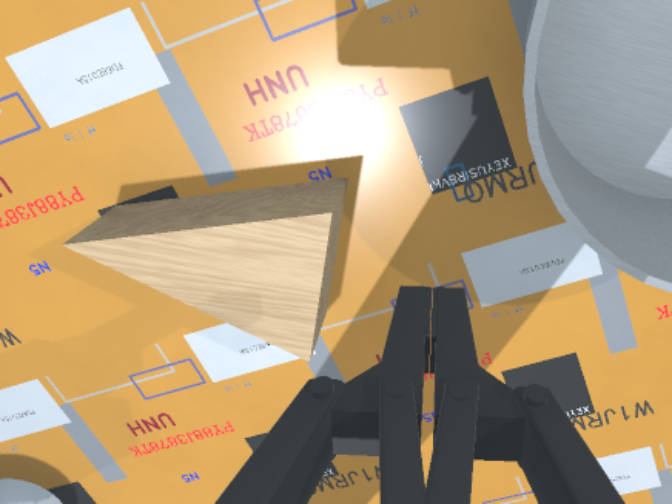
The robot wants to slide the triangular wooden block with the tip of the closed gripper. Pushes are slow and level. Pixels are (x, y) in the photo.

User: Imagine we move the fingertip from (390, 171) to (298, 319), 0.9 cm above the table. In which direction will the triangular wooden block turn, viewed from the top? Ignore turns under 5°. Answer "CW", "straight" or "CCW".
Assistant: CW
